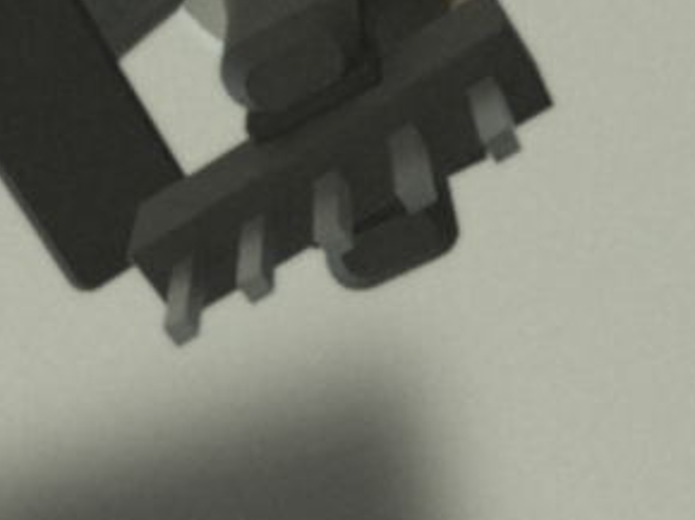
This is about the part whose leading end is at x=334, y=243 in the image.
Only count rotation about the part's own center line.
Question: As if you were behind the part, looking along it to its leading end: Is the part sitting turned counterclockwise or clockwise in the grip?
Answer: clockwise
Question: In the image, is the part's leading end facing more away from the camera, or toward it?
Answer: toward
